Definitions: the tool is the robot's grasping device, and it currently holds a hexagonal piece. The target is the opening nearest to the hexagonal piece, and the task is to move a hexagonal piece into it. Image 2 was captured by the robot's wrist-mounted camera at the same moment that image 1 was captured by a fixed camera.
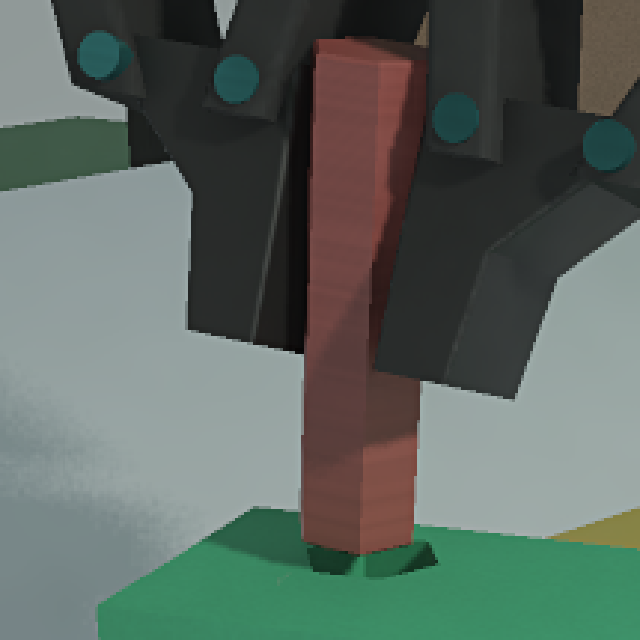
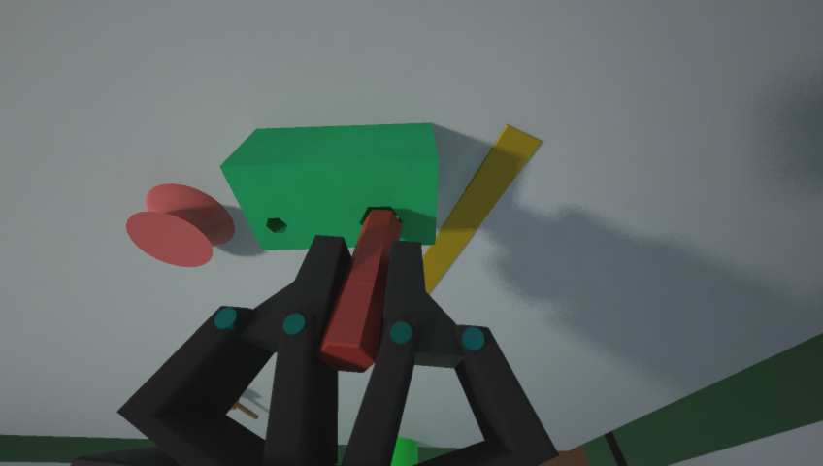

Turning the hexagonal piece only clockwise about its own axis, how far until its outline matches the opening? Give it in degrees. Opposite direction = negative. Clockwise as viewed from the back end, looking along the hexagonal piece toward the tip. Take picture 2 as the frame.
-3
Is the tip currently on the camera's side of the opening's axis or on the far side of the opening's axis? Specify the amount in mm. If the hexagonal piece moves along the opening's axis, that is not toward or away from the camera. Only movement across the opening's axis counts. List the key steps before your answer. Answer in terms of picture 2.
Picture 2: tip at (382,223), opening at (381,222)
Picture 1: tip at (355,532), opening at (371,556)
Let g be the gap along the axis, d the offset away from picture 2's camera, and s the offset to the right in picture 2
s ≈ 0.7 mm
In picture 2 it looks 0.4 mm out along the axis: 0.62 g + 0.78 d = 0.4
In picture 1 it looks 2.5 mm out along the axis: 0.95 g + 0.27 d + 0.18 s = 2.5
Solving: g = 3.0 mm, d = -1.9 mm
So: camera's side, 1.9 mm
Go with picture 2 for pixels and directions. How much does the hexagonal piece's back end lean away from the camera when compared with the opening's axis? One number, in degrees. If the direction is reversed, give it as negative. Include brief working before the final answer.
If it were straight, the hexagonal piece would be seen about 39° from end-on
It's seen about 37° from end-on
Its back end leans 39 - 37 = 2° towards the camera, so its tip points away from the camera
So: -2
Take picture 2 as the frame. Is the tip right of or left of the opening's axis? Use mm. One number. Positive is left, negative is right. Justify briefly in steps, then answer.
Tip at (382,223), opening at (381,222)
Gap along the axis ≈ 3.1 mm
Pushed straight in, it lands at (383,218)
Its miss has a component of 2.0 px right
Scale that way ≈ 2.83 px/mm
Offset = 2.0 / 2.83 = 0.7 mm
So: -0.7
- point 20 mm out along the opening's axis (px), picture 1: (365,373)
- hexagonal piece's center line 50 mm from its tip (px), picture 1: (374,49)
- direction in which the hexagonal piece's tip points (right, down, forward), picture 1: [-0.10, 0.88, 0.46]
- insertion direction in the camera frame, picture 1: [-0.01, 0.92, 0.39]
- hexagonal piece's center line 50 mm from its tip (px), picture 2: (346,359)
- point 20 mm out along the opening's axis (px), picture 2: (377,262)
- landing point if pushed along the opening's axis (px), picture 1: (356,560)
